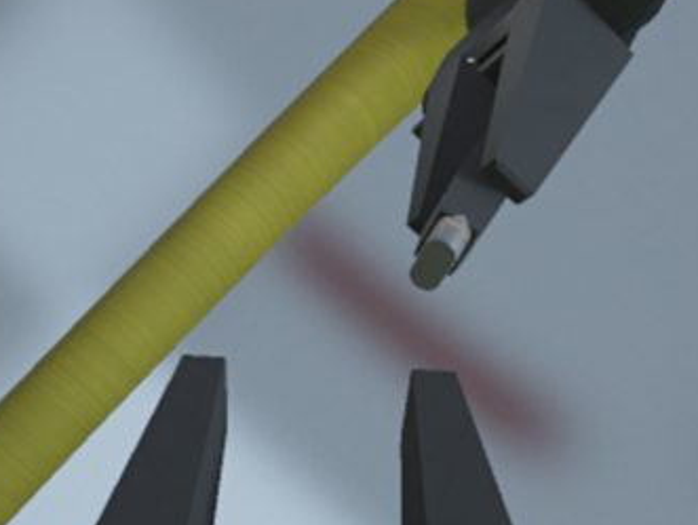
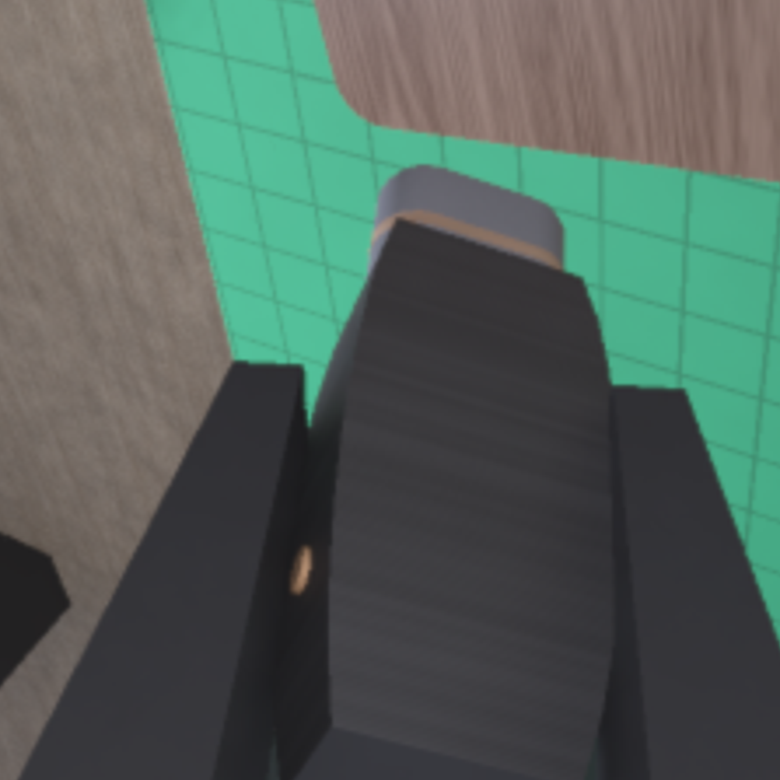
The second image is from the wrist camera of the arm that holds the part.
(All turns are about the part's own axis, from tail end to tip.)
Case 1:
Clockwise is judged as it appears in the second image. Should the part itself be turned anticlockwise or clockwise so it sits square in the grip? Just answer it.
anticlockwise
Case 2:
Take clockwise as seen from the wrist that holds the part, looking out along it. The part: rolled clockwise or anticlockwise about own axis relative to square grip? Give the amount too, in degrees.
clockwise, 19°
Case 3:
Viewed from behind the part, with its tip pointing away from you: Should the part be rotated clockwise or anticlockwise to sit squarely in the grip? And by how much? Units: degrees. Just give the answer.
anticlockwise, 19°
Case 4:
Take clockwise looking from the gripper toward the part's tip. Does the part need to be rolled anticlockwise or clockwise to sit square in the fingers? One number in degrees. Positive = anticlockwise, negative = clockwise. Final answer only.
+19
